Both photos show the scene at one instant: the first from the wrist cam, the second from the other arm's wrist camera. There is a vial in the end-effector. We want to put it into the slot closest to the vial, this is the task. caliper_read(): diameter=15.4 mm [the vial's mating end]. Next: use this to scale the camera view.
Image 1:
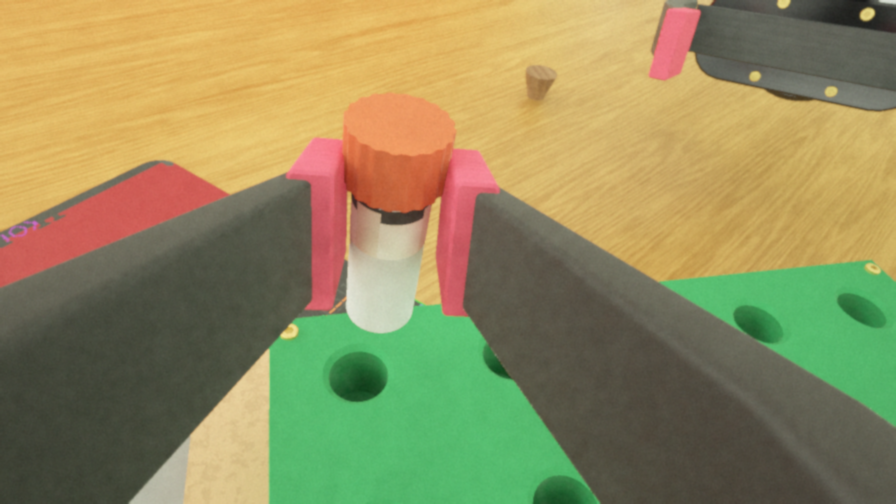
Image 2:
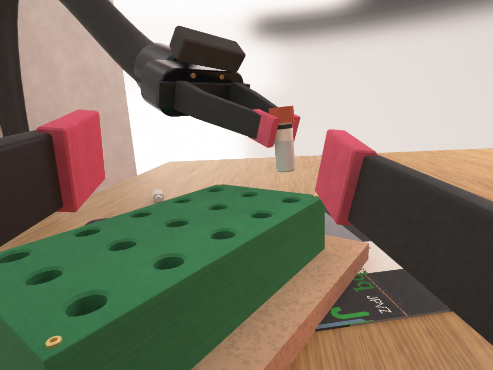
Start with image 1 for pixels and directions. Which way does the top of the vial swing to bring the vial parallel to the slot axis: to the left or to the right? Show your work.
Tip at (379,308)
50 mm back along its center line: (400,125)
If it were straight, that would be at (387,119)
The difference has a component of 12.9 px to the right
At about 5.9 px/mm, that's 12.9 / 5.9 = 2.2 mm
Its top leans asin(2.2 / 50) = 3° that way, so its tip points to the left
Final answer: Left

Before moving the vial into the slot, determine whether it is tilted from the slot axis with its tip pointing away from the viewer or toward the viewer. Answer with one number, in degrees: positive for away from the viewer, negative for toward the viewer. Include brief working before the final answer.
If it were straight, the vial would be seen about 40° from end-on
It's seen about 39° from end-on
Its top leans 40 - 39 = 1° toward the viewer, so its tip points away from the viewer
Final answer: 1

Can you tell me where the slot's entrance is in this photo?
(358,372)

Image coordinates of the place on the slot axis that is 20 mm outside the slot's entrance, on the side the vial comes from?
(358,325)

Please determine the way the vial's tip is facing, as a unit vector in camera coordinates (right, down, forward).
[-0.16, 0.69, 0.70]

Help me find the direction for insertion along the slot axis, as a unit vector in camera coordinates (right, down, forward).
[-0.11, 0.72, 0.69]

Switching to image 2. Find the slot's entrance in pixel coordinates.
(290,199)

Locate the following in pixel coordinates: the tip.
(286,170)

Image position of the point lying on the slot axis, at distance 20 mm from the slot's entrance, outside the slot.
(289,176)

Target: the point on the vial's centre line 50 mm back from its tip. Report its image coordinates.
(281,107)

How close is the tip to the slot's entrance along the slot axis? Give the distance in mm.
25.9 mm

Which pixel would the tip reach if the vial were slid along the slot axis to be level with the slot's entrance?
(287,201)

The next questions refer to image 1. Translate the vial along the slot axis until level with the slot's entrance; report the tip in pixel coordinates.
(377,371)

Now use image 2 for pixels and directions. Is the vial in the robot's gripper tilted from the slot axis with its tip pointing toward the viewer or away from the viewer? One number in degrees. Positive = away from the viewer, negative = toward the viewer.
1

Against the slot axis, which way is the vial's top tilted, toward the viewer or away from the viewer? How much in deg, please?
Toward, 1°
